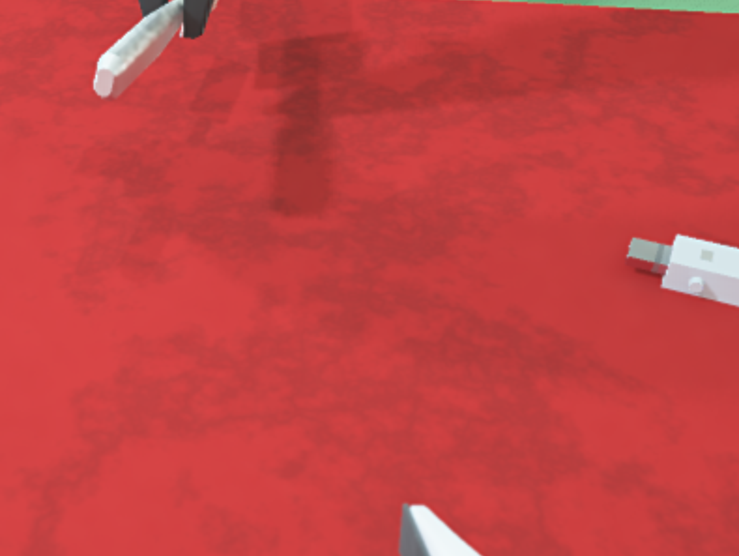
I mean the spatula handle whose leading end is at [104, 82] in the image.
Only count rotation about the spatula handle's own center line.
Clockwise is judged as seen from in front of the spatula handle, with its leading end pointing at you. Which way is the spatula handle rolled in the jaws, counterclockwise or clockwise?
Clockwise

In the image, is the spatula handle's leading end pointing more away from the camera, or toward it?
Toward

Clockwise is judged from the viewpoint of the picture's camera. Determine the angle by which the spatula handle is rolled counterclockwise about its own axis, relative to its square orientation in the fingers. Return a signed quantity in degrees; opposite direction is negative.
-14.6

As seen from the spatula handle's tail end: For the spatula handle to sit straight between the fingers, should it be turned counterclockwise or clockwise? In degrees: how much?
Clockwise, 14.6°

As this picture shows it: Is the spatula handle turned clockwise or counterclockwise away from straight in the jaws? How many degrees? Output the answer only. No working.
Clockwise, 14.6°
